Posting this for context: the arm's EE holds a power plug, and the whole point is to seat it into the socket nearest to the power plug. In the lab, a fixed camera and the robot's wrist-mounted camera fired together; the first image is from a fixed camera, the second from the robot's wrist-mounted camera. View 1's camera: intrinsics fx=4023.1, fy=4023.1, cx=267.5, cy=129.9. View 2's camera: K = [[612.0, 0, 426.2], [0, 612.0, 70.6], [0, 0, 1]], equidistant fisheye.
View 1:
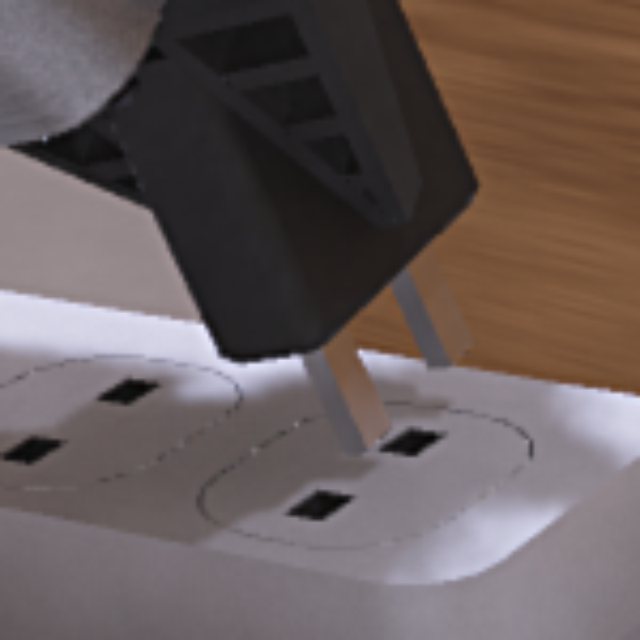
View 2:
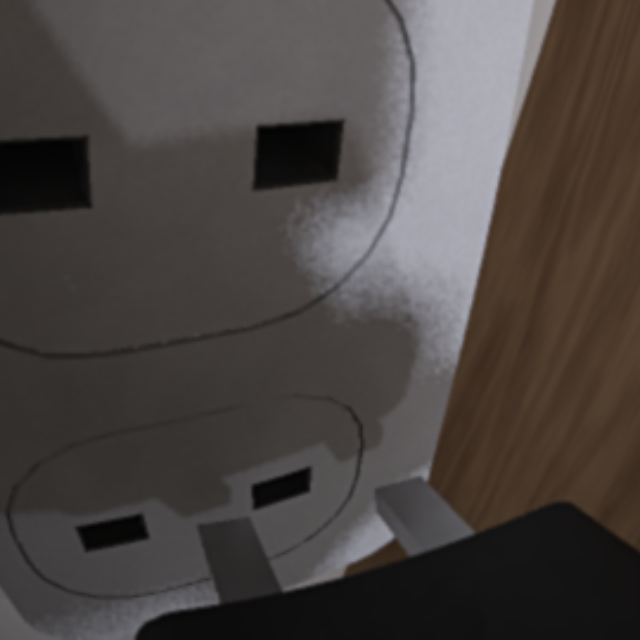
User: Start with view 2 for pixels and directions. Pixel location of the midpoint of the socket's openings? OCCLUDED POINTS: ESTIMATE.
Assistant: (200, 512)
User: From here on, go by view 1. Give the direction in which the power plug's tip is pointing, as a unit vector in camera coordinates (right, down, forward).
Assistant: [0.40, 0.88, 0.27]
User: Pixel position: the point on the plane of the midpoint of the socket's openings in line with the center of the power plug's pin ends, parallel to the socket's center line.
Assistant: (414, 437)
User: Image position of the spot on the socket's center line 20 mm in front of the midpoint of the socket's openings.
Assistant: (354, 329)
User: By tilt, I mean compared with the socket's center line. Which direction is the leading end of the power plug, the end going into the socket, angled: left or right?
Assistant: right
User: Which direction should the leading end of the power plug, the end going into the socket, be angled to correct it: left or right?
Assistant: left
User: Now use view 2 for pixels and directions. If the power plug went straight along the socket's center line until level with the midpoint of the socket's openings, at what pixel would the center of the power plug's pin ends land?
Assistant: (293, 482)
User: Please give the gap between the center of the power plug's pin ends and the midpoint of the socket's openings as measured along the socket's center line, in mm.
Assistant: 5.3
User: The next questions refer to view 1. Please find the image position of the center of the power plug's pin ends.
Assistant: (411, 400)
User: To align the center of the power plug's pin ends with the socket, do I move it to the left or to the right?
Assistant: left
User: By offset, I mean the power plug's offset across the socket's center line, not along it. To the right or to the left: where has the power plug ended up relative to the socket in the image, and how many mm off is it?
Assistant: To the right, 6.7 mm
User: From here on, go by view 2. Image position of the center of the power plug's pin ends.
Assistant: (313, 512)
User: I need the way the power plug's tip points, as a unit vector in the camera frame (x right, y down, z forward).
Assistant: [-0.47, 0.00, 0.88]
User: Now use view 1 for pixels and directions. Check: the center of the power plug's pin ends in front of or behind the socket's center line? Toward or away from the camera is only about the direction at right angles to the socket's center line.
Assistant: behind
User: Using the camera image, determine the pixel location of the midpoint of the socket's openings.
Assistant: (366, 473)
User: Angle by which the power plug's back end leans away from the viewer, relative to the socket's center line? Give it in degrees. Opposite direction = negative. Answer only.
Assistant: +1
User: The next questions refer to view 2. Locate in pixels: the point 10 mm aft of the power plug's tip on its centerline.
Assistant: (344, 564)
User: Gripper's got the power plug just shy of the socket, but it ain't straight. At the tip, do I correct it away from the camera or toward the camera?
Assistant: Toward
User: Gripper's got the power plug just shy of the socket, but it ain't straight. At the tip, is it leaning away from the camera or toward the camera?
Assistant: Away
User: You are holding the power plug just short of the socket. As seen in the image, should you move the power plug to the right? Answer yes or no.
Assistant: No
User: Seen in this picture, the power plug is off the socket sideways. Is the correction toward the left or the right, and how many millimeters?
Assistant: Toward the left, 12.3 mm
